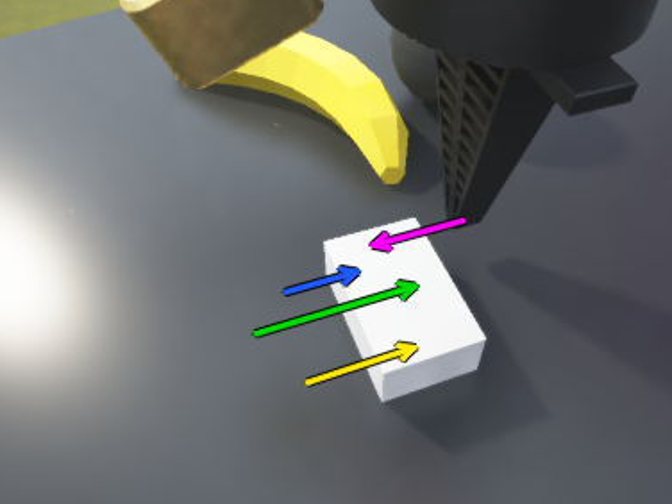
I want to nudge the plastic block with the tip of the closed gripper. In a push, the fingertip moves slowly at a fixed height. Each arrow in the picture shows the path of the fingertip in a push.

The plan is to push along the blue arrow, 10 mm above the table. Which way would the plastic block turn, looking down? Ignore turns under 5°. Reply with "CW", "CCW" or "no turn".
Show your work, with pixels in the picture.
The push goes from [285, 292] to [356, 272].
In the picture, it goes mostly right.
The center of mass is at [399, 304].
The push's line passes above the center of mass.
Pushing right, above the center of mass, turns it clockwise.
Answer: CW
